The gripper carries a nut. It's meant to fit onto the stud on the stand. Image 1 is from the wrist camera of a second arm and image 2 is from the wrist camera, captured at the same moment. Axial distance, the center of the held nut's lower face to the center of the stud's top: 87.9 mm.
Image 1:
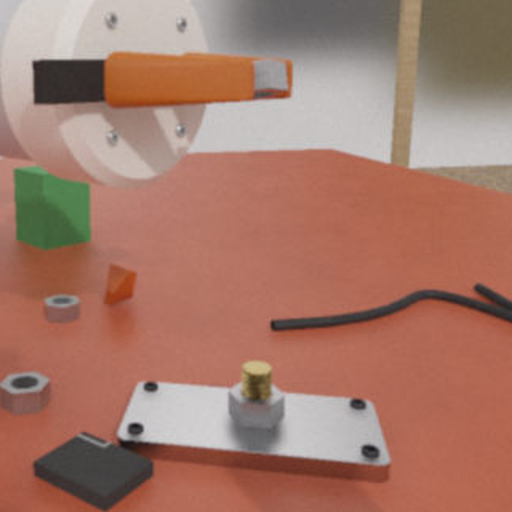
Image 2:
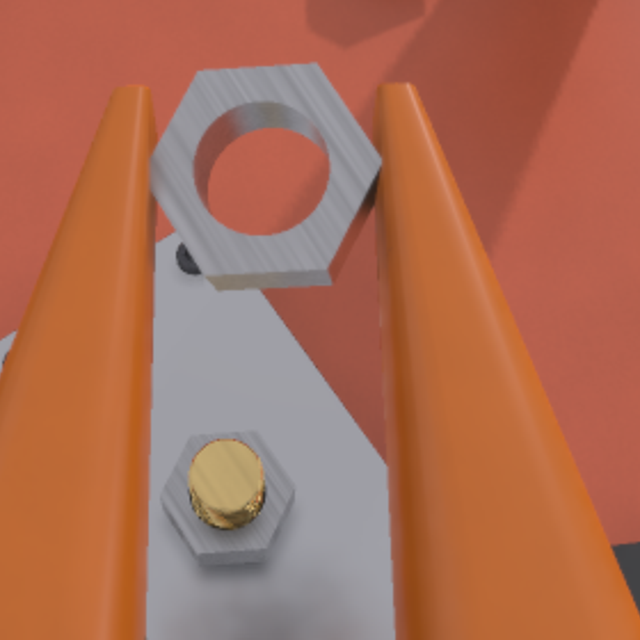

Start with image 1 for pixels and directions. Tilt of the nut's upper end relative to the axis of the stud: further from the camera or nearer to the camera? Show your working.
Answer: If it were straight, the nut would be seen about 88° from end-on
It's seen about 99° from end-on
Its upper end leans 99 - 88 = 11° further from the camera, so its bottom points nearer to the camera
So: Further

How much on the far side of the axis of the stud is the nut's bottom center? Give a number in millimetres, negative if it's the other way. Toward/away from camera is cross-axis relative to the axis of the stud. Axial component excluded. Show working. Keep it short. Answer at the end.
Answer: Image 1: bottom at [256, 95], stud at [257, 366]
Image 2: bottom at [271, 190], stud at [225, 474]
Let g be the gap along the axis, d the offset away from image 1's camera, and s the offset to the right in image 1
s ≈ -2.8 mm
In image 1 it looks 78.0 mm out along the axis: 0.91 g + 0.41 d = 78.0
In image 2 it looks 6.1 mm across the axis (right is positive): -0.88 d - 0.47 s = 6.1
Solving: g = 88.2 mm, d = -5.4 mm
So: -5.4

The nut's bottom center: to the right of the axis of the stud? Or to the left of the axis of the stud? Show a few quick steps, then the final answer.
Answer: Bottom at [256, 95], stud at [257, 366]
Gap along the axis ≈ 87.9 mm
Pushed straight on, it lands at [248, 373]
Its miss has a component of 8.9 px to the left
Scale that way ≈ 3.15 px/mm
Offset = 8.9 / 3.15 = 2.8 mm
So: Left

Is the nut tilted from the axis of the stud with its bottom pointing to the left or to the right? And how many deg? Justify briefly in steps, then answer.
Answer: Bottom at [256, 95]
10 mm back along its center line: [252, 62]
If it were straight, that would be at [257, 60]
The difference has a component of 4.4 px to the left
At about 3.47 px/mm, that's 4.4 / 3.47 = 1.3 mm
Its upper end leans asin(1.3 / 10) = 7° that way, so its bottom points to the right
So: 7° right

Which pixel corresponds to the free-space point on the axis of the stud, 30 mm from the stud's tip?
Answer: [260, 278]

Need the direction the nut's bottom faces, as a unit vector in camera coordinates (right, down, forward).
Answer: [0.10, 1.00, -0.02]

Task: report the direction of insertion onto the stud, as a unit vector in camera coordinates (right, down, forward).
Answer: [0.01, 0.98, 0.20]

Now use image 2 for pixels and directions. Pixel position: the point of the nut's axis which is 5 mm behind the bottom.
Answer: [265, 177]

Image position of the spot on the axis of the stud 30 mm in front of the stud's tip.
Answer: [218, 407]

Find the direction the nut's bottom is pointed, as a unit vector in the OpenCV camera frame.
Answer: [0.10, 0.26, 0.96]

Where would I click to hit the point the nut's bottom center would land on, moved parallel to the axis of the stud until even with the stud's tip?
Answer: [272, 468]

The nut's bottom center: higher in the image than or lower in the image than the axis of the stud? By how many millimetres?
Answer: 0.8 mm higher
